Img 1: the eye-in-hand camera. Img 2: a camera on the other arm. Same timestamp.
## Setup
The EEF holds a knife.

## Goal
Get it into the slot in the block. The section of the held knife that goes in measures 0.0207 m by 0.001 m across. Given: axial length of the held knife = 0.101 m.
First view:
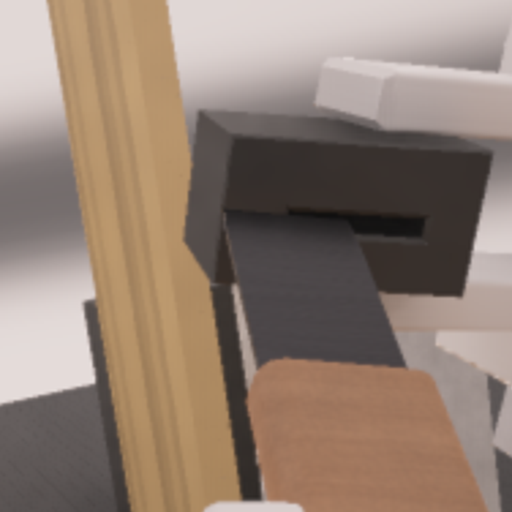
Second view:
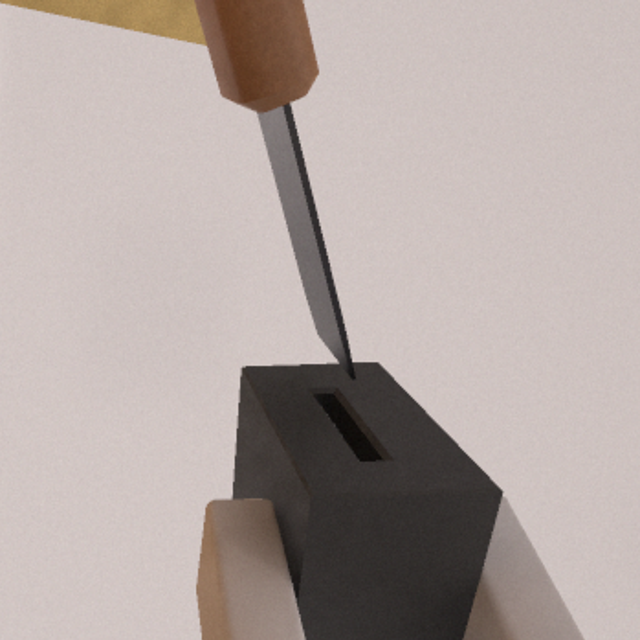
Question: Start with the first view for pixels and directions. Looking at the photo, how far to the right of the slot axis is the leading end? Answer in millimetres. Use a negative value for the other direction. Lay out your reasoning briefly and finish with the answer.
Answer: Leading end at (285, 215), slot at (357, 225)
Gap along the axis ≈ 5.1 mm
Pushed straight in, it lands at (277, 208)
Its miss has a component of 81.1 px to the left
Scale that way ≈ 6.05 px/mm
Offset = 81.1 / 6.05 = 13.4 mm
So: -13.4
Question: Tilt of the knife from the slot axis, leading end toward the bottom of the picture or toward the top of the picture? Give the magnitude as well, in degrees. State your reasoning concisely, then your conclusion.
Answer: Leading end at (285, 215)
50 mm back along its center line: (352, 433)
If it were straight, that would be at (389, 309)
The difference has a component of 132.4 px toward the bottom of the picture
At about 7.82 px/mm, that's 132.4 / 7.82 = 16.9 mm
Its back end leans asin(16.9 / 50) = 20° that way, so its leading end points toward the top of the picture
So: up, 20°
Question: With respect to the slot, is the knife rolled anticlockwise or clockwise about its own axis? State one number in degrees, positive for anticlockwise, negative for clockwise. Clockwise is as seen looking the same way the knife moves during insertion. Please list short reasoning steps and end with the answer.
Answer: Across its leading end, its midline runs from (222, 210) to (347, 221)
Matched to the slot, that would run from (222, 211) to (347, 219)
So it's rolled about 2° clockwise
So: -2
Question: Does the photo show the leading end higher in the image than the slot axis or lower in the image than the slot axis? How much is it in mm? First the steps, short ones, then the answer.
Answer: Leading end at (285, 215), slot at (357, 225)
Gap along the axis ≈ 5.1 mm
Pushed straight in, it lands at (277, 208)
Its miss has a component of 17.4 px toward the top of the picture
Scale that way ≈ 6.05 px/mm
Offset = 17.4 / 6.05 = 2.9 mm
So: higher, 2.9 mm
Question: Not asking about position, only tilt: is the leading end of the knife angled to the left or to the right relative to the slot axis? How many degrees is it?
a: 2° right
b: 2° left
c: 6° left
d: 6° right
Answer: a
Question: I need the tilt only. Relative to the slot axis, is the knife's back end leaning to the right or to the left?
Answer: left
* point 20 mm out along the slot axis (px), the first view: (398, 256)
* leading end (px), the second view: (335, 355)
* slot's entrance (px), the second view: (346, 420)
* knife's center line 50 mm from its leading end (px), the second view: (251, 29)
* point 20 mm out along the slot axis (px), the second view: (365, 290)
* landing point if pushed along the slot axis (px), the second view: (331, 384)
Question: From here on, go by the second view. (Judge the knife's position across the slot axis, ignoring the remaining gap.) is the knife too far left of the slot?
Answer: yes
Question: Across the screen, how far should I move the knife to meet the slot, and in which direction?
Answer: 3.1 mm to the right
